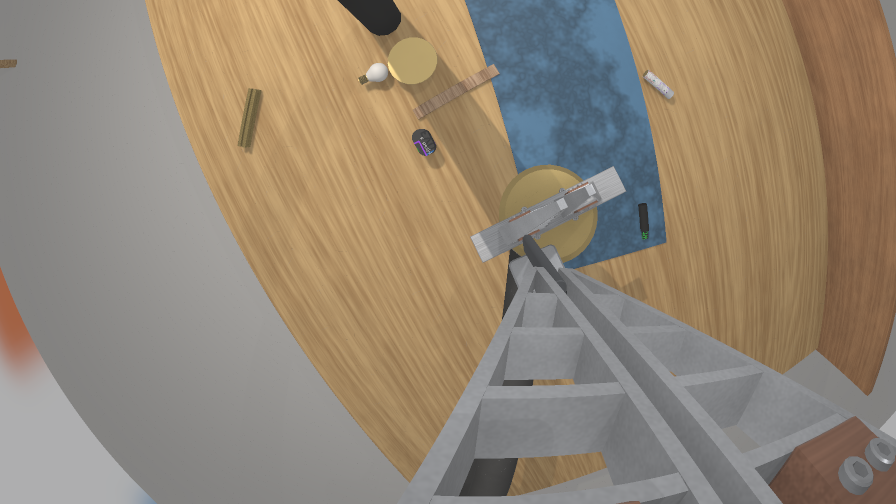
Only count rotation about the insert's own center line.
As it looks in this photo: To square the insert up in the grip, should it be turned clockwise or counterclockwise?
Clockwise

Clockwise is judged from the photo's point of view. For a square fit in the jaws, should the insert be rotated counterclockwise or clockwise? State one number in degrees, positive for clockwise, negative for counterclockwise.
13

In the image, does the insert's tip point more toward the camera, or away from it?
Away
